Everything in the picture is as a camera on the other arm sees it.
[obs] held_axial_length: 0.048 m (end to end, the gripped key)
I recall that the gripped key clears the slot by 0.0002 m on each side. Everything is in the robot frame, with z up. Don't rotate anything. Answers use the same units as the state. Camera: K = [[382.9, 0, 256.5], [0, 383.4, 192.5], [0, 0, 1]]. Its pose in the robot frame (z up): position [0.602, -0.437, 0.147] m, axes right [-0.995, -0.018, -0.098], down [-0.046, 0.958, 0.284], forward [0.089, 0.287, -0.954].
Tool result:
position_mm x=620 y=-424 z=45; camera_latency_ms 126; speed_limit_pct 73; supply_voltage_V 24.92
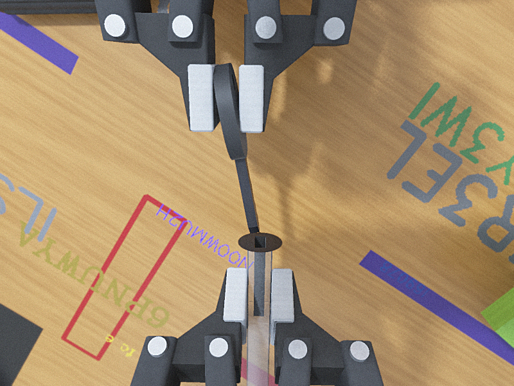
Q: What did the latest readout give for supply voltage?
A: 24.92 V
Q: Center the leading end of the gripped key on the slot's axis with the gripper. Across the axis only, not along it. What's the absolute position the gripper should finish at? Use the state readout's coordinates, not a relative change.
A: x=618 y=-424 z=47
